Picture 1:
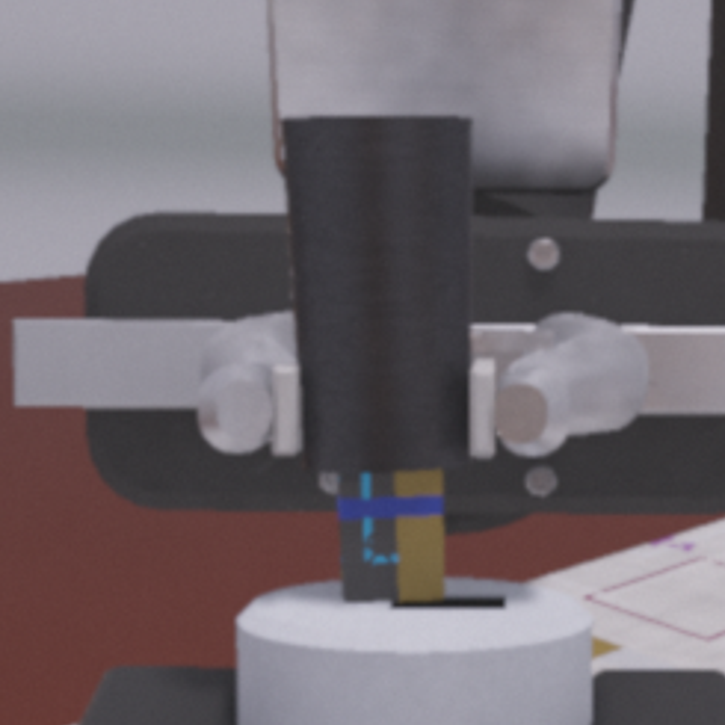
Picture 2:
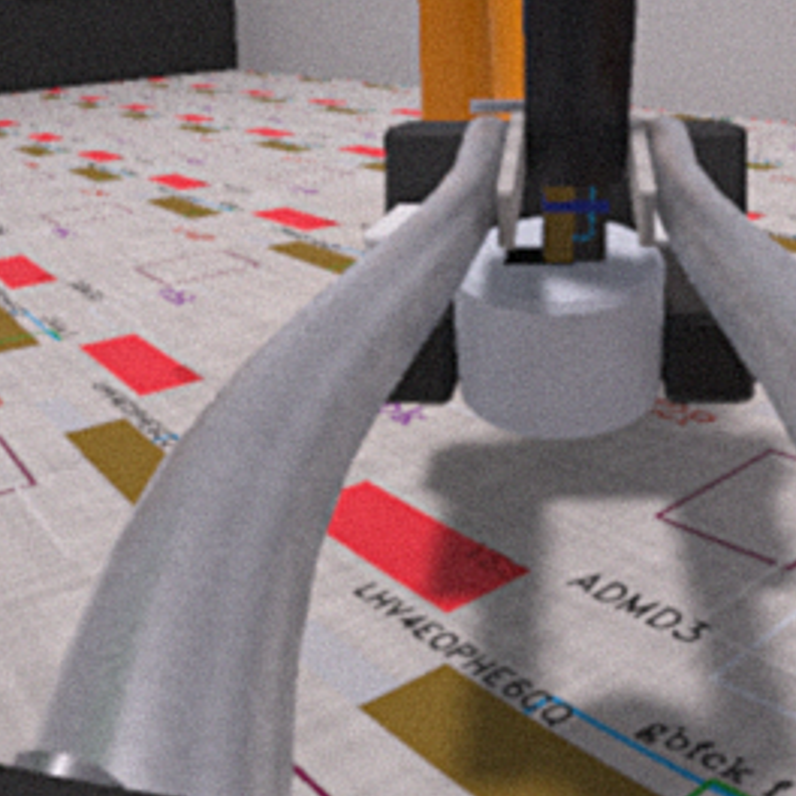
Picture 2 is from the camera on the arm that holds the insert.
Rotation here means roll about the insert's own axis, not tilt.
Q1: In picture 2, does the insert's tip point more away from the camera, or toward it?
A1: away
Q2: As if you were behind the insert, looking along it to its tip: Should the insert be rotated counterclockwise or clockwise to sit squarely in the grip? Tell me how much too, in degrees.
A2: clockwise, 7°
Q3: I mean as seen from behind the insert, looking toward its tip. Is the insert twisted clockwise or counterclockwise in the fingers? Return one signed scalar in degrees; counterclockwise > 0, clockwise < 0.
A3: 7
